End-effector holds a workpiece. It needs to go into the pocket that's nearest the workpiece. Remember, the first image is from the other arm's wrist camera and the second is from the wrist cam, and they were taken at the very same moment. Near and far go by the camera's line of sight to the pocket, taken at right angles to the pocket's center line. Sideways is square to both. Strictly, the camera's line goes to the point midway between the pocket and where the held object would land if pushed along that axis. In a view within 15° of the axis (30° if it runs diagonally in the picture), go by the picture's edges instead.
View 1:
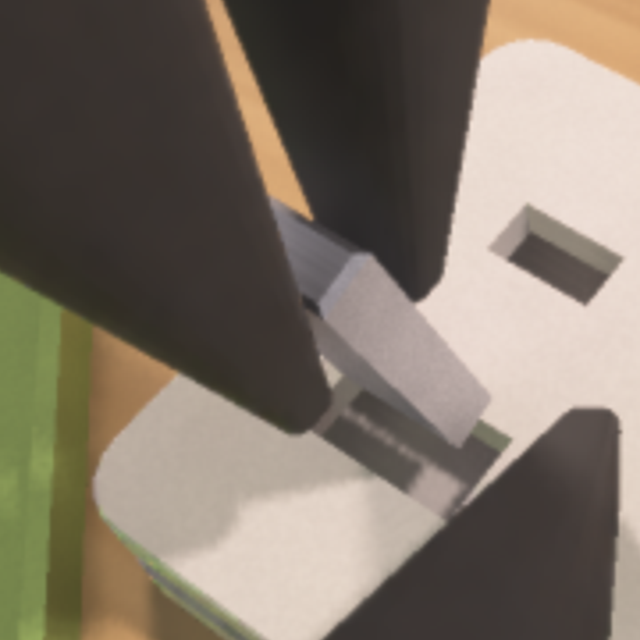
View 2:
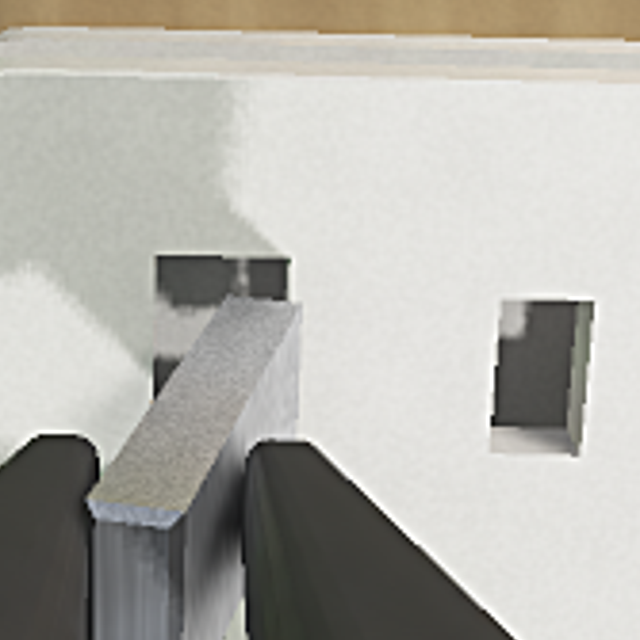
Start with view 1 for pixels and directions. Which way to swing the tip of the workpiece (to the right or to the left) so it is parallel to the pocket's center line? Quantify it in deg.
11 degrees left
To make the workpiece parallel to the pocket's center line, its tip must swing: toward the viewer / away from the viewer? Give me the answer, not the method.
toward
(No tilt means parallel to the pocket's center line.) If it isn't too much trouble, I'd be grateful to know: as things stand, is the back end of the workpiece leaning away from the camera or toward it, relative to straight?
Toward
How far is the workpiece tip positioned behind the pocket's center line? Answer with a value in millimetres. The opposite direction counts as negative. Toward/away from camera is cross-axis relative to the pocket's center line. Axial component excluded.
2.3
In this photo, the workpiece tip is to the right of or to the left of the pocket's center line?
right
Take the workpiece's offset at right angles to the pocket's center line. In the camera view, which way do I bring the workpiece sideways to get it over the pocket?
To the left
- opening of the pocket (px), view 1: (406, 431)
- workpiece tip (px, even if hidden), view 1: (420, 389)
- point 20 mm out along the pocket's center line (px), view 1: (374, 337)
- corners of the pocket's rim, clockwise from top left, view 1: (367, 347), (513, 439), (447, 522), (299, 423)
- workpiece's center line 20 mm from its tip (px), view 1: (359, 328)
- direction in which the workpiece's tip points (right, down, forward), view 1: [0.14, 0.40, 0.91]
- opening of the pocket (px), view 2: (219, 369)
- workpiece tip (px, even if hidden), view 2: (263, 383)
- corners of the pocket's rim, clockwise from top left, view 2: (155, 254), (290, 258), (280, 480), (150, 476)
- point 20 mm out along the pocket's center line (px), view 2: (223, 467)
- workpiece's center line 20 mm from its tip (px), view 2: (209, 480)
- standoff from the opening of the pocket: 3.5 mm
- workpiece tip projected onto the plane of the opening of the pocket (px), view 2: (261, 367)
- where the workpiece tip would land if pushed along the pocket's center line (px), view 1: (425, 405)
